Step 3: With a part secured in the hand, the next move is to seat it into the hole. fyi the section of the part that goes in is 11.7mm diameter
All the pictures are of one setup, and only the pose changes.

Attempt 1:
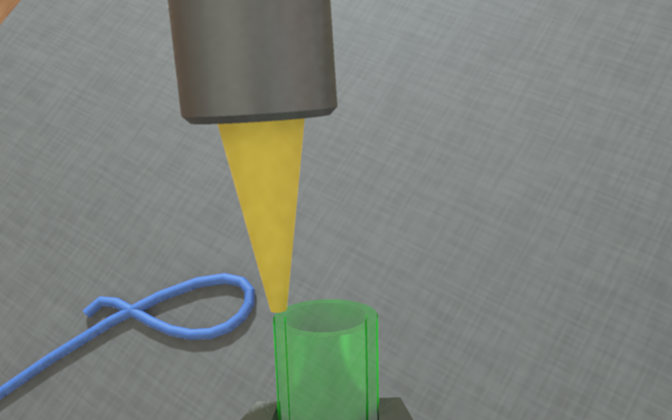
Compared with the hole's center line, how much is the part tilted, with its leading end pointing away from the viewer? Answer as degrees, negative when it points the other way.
-1
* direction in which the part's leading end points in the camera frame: [0.06, 0.97, 0.22]

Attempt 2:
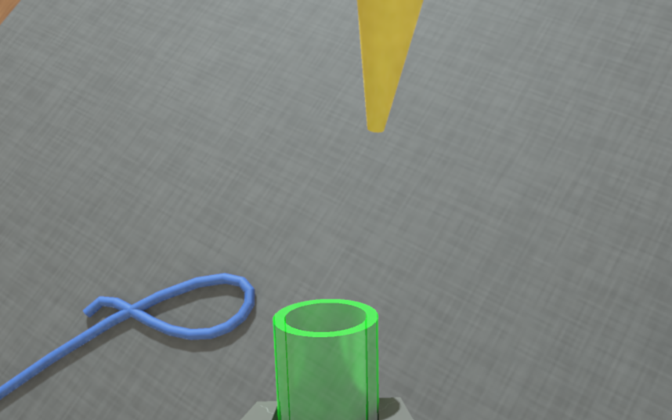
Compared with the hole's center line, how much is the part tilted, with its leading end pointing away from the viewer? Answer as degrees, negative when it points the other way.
16
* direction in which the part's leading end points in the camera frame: [-0.09, 0.87, 0.49]
